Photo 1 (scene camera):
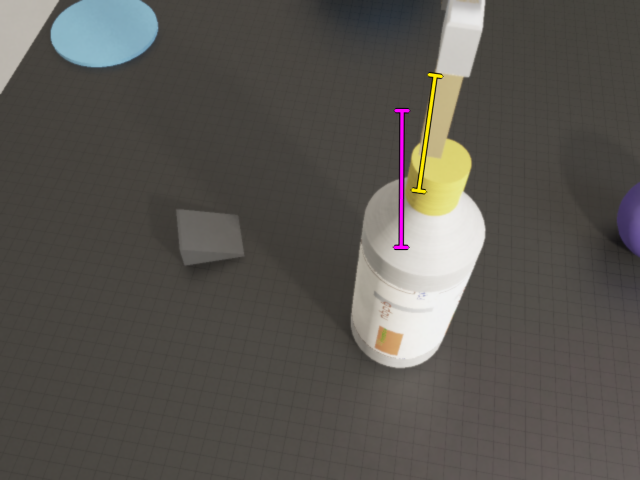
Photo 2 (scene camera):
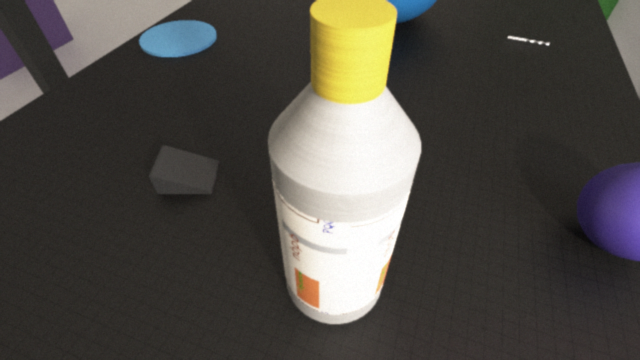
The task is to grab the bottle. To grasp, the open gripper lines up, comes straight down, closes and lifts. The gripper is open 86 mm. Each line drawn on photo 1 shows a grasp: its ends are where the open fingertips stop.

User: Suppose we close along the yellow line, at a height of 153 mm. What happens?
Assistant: A finger hits the bottle on the way in.
